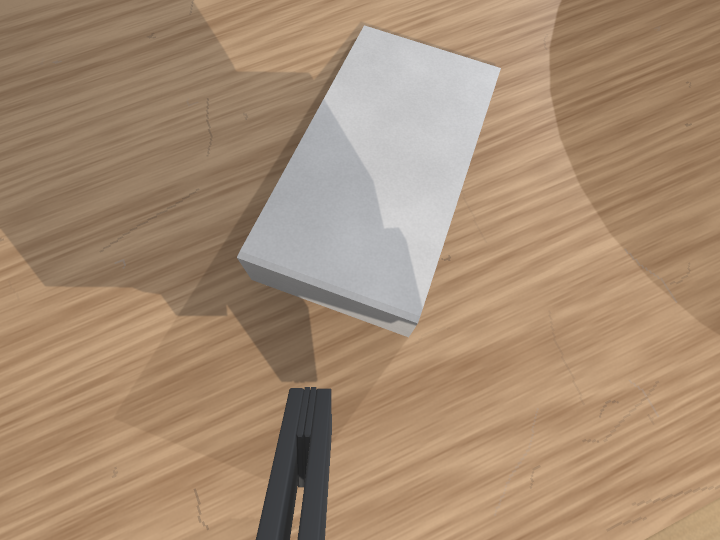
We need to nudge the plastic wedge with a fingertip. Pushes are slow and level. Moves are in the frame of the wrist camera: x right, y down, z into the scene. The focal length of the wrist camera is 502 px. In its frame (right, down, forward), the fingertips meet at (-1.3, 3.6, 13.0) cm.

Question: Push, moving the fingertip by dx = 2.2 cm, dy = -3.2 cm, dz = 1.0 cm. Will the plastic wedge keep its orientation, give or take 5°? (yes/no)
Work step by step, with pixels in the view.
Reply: The push goes from (311, 410) to (394, 286).
In the view, it goes mostly up.
The center of mass is at (372, 191). Projected to the push's height, it's at (373, 180).
The push's line passes right of the center of mass.
Pushing up, right of the center of mass, turns it counterclockwise.
Answer: no

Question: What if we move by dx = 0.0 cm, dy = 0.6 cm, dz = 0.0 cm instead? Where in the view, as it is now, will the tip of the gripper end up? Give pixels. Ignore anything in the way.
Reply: (312, 432)
